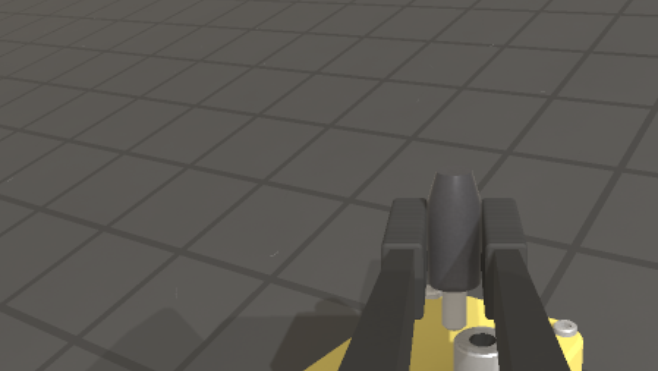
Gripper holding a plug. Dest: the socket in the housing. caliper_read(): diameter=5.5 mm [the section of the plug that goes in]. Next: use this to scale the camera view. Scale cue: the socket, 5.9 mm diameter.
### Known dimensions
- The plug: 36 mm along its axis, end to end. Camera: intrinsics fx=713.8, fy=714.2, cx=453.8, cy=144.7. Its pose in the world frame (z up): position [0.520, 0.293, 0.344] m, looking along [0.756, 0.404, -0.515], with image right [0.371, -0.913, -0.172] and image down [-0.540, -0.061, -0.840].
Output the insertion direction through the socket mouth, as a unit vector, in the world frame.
[-0.33, 0.04, -0.94]
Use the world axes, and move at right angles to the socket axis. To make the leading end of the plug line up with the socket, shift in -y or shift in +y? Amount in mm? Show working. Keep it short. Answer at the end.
Move right ≈ 6.2 mm, along [0.35, -0.92, -0.17]
Move away from the camera ≈ -3.2 mm, along [0.87, 0.39, -0.29]
y: 6.2 × -0.92 + -3.2 × 0.39 = -7.0 mm
So: -y, 7.0 mm
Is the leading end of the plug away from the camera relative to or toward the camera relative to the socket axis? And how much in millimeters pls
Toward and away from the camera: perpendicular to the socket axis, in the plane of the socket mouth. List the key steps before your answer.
Tip at (454, 326), socket at (482, 340)
Gap along the axis ≈ 1.4 mm
Pushed straight in, it lands at (454, 332)
Its miss has a component of 7.4 px away from the camera
Scale that way ≈ 2.33 px/mm
Offset = 7.4 / 2.33 = 3.2 mm
So: Away, 3.2 mm
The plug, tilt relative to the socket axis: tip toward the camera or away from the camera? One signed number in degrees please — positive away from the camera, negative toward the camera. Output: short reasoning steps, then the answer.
If it were straight, the plug would be seen about 61° from end-on
It's seen about 61° from end-on
Its back end leans 61 - 61 = 0°
So: 0
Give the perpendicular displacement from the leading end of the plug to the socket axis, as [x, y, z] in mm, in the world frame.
[-0.6, -6.9, -0.1]
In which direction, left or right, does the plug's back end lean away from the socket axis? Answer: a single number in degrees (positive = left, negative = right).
0
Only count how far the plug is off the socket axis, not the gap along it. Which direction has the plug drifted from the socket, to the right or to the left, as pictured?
It has drifted to the left.
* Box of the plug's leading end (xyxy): [445, 322, 463, 331]
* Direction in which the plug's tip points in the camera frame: [0.00, 0.97, 0.25]
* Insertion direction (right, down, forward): [0.00, 0.97, 0.25]
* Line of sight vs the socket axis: 60°
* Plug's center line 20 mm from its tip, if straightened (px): (454, 241)
